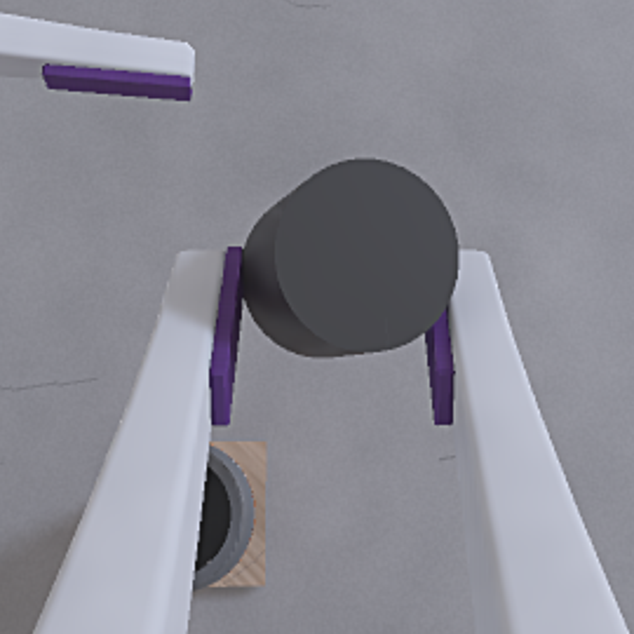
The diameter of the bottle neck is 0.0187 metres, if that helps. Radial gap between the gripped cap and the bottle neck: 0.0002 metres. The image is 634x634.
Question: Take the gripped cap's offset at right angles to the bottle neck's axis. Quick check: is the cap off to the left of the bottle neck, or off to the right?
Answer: It's off to the right.
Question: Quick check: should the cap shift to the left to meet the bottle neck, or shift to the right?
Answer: It should shift to the left.
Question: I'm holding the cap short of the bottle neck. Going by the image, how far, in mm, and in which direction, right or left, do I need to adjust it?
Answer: 18.9 mm, left
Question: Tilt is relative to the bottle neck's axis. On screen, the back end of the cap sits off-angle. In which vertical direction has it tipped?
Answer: Down
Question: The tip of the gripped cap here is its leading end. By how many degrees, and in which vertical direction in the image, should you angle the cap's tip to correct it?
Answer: 4° down
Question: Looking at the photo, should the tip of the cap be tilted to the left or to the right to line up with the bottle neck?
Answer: To the right.
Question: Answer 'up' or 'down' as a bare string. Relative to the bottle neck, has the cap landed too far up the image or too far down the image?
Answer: up
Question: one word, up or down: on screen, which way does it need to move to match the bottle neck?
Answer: down
